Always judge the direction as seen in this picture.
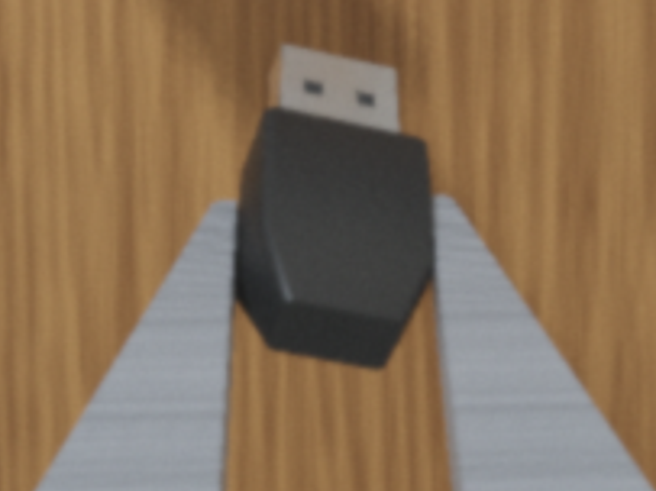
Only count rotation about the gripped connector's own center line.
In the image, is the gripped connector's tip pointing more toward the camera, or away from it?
Away
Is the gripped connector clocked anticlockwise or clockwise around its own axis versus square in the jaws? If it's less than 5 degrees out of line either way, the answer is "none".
Clockwise
